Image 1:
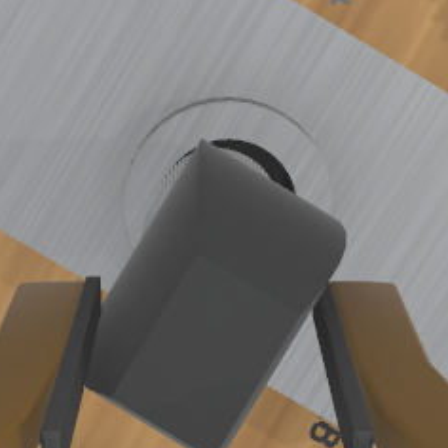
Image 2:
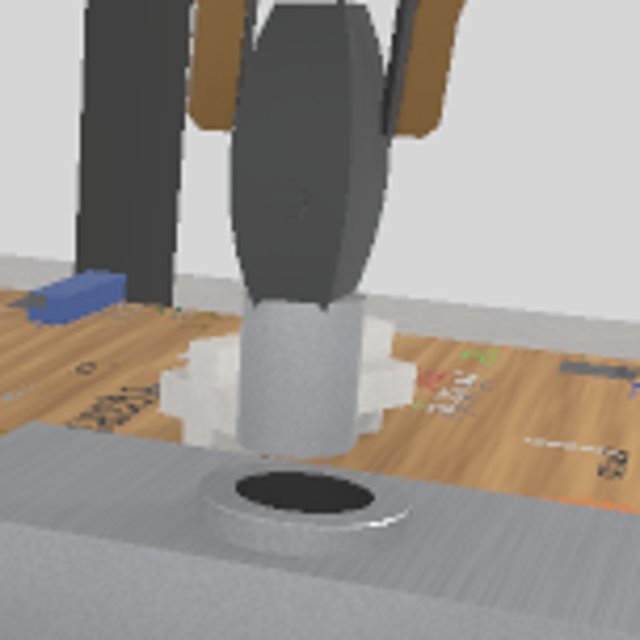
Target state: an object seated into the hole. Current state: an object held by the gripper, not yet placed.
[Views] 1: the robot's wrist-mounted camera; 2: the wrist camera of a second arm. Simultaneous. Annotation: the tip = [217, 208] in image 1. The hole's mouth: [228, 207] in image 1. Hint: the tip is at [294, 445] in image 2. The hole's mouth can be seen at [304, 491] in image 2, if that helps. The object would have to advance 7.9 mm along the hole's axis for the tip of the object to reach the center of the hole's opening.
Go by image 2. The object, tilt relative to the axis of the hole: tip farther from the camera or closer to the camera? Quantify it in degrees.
closer, 3 degrees
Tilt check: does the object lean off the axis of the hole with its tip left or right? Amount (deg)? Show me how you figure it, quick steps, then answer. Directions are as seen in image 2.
Tip at [294, 445]
50 mm back along its center line: [313, 142]
If it were straight, that would be at [326, 143]
The difference has a component of 13.6 px left
At about 6.19 px/mm, that's 13.6 / 6.19 = 2.2 mm
Its tail end leans asin(2.2 / 50) = 3° that way, so its tip points right
Answer: right, 3 degrees
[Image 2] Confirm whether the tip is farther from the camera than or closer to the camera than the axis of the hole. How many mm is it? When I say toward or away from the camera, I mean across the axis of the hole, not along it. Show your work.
Image 2: tip at [294, 445], hole at [304, 491]
Image 1: tip at [217, 208], hole at [228, 207]
Let g be the gap along the axis, d the offset away from image 2's camera, and s the offset to the right in image 2
s ≈ -2.5 mm
In image 2 it looks 7.9 mm out along the axis: 0.96 g + 0.29 d = 7.9
In image 1 it looks 0.1 mm out along the axis: 0.25 g - 0.9 d + 0.37 s = 0.1
Solving: g = 7.9 mm, d = 1.1 mm
Answer: farther, 1.1 mm
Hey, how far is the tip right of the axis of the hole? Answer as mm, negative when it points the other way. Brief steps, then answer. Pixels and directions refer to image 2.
Tip at [294, 445], hole at [304, 491]
Gap along the axis ≈ 7.9 mm
Pushed straight in, it lands at [290, 488]
Its miss has a component of 14.2 px left
Scale that way ≈ 5.68 px/mm
Offset = 14.2 / 5.68 = 2.5 mm
Answer: -2.5
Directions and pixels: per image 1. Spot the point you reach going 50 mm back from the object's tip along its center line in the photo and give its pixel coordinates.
[210, 292]
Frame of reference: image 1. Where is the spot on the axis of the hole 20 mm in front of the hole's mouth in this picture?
[231, 239]
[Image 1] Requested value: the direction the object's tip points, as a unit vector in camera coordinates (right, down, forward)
[0.03, -0.01, 1.00]
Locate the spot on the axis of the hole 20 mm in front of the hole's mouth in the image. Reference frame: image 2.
[316, 379]
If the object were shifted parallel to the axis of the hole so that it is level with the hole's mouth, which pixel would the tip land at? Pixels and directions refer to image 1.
[216, 197]
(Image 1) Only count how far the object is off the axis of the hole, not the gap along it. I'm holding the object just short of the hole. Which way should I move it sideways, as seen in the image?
Right.
